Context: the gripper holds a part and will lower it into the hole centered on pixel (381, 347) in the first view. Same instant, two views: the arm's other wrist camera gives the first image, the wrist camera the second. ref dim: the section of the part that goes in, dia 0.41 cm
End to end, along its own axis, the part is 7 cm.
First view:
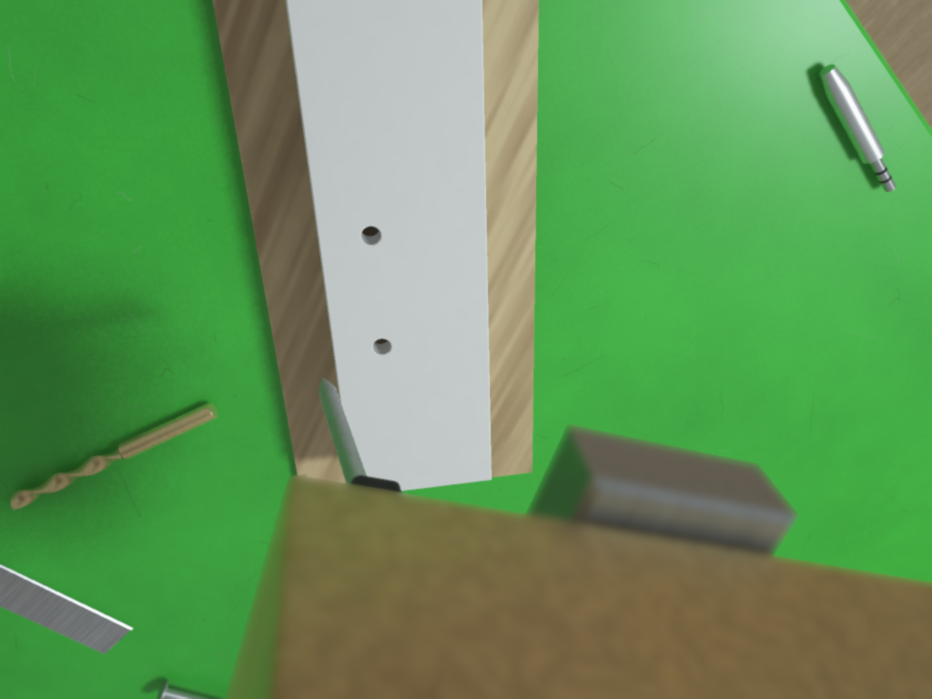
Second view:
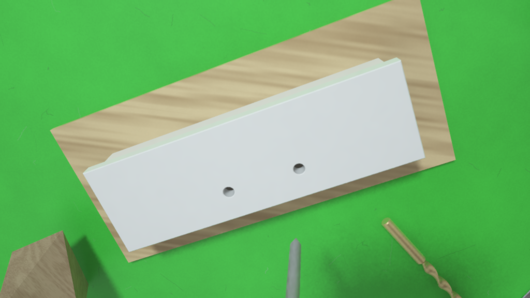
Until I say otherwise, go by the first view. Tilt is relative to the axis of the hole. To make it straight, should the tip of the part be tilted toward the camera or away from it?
The tip should be tilted 2.1° toward the camera.
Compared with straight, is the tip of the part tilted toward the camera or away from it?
The tip is tilted 2.1° away from the camera.
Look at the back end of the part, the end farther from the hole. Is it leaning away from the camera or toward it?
Toward it
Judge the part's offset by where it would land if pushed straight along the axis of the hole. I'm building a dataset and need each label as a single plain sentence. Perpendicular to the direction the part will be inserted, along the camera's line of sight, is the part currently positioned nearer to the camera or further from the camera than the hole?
It is positioned nearer to the camera.
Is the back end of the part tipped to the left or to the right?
right
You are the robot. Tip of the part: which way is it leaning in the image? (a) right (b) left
b
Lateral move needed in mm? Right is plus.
15 mm
